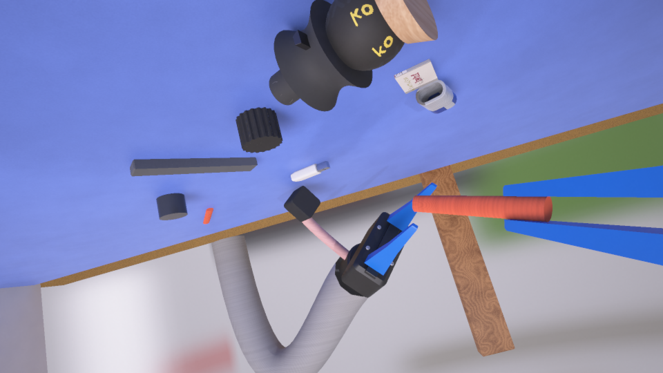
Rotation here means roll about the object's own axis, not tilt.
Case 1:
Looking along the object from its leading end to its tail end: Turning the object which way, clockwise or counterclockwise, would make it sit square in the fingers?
Clockwise
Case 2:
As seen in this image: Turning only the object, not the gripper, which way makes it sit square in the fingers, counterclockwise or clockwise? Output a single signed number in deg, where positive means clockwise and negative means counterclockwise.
-7
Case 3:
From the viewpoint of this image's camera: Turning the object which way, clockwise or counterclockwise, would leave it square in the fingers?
Counterclockwise
